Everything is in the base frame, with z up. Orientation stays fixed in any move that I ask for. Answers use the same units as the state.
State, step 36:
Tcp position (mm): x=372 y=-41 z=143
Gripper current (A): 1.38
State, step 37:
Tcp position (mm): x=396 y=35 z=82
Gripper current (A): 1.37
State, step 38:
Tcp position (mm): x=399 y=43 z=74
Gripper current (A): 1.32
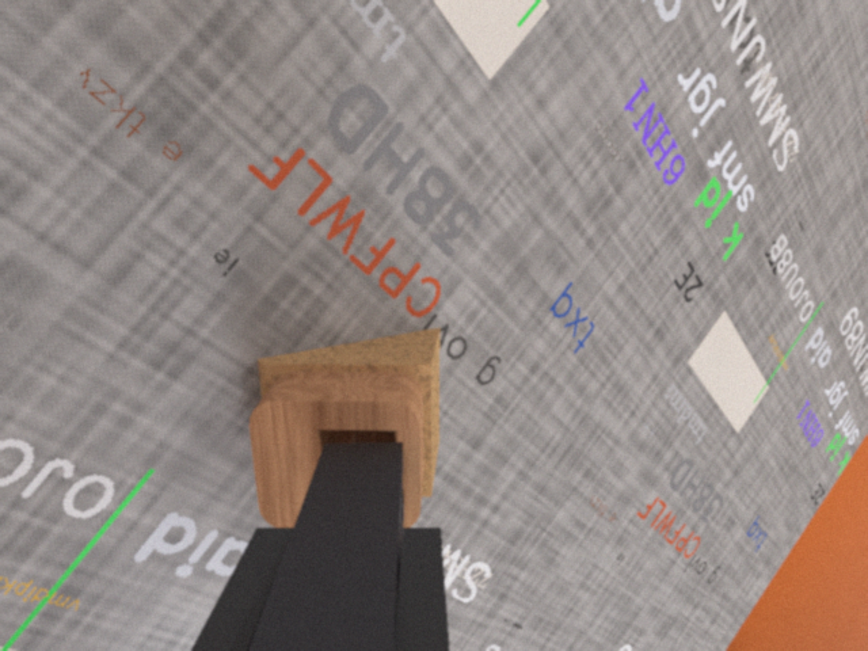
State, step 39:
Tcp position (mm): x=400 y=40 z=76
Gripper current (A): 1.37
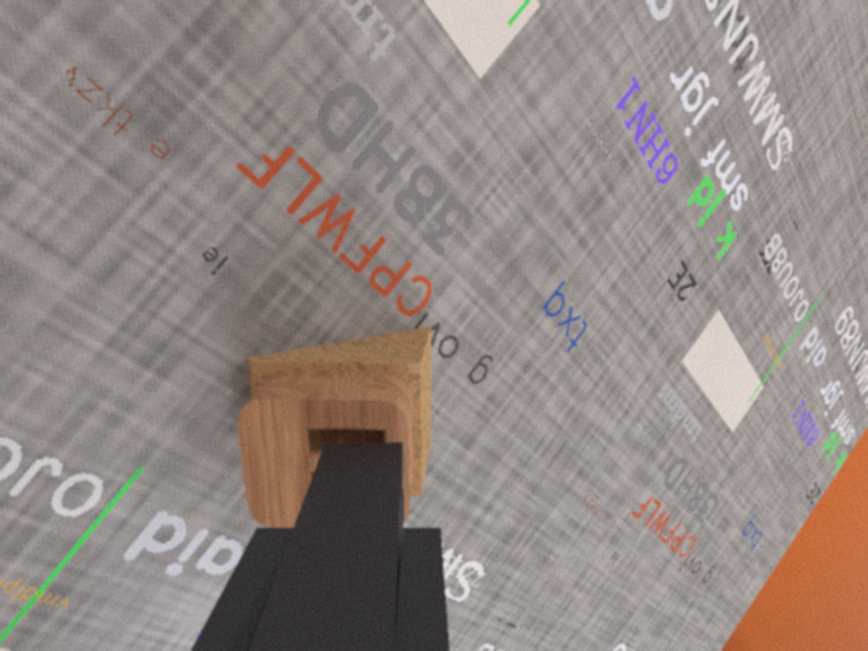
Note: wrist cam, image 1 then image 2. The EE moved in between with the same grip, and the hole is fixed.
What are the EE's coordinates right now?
x=400 y=40 z=76

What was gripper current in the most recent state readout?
1.37 A

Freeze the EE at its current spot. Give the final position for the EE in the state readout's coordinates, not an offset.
x=400 y=40 z=76
